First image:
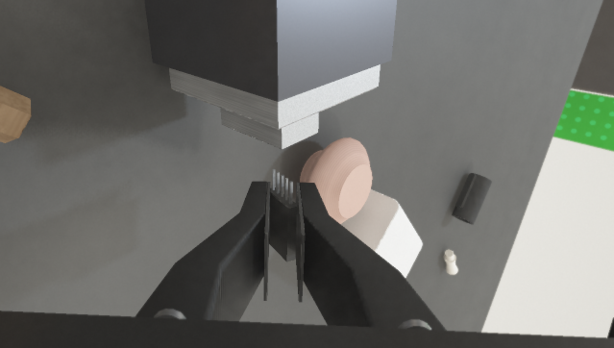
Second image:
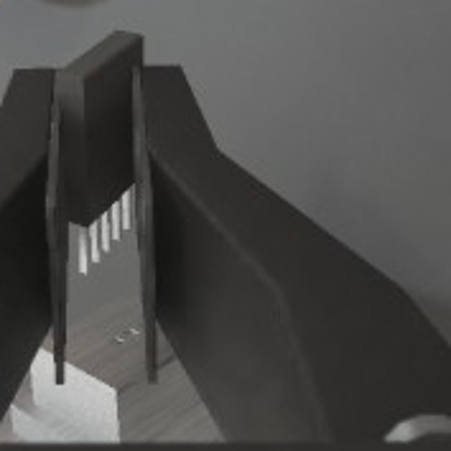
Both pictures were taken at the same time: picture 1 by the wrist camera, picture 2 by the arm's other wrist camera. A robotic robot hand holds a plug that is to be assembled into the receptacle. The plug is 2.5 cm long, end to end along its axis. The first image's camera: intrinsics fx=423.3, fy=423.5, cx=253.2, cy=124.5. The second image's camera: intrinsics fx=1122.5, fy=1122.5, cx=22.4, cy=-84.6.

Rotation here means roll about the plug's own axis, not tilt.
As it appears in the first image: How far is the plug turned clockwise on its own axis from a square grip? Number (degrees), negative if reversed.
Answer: -29.7

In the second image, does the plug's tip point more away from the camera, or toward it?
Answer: Away
